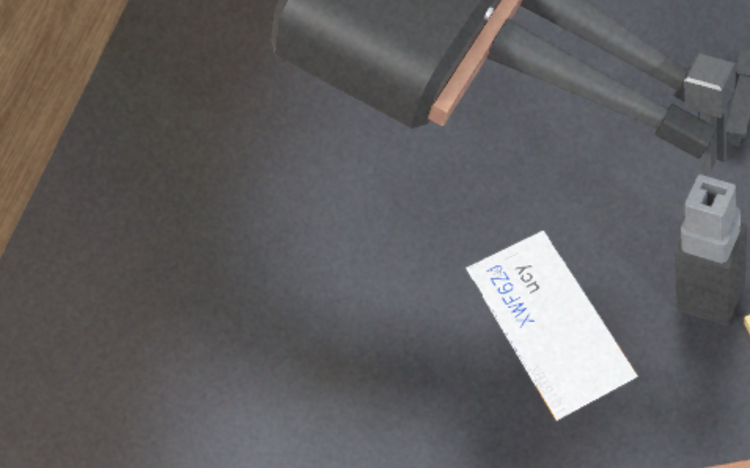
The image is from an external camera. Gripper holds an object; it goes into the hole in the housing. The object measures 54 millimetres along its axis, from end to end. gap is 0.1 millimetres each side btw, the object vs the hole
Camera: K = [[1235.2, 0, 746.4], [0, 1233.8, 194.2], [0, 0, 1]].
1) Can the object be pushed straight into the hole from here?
Yes. It's lined up and straight, so guide it straight in.

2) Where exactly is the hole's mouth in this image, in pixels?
(710, 194)

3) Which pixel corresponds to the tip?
(710, 162)

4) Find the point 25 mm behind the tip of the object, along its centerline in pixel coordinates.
(709, 122)

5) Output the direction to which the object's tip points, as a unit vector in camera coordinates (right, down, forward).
[-0.02, 0.58, 0.81]

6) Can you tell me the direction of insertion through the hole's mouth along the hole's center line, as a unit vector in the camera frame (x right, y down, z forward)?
[-0.02, 0.59, 0.81]

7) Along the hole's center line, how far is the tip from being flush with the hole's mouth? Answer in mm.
21 mm

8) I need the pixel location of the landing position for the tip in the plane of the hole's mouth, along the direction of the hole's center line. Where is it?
(710, 194)
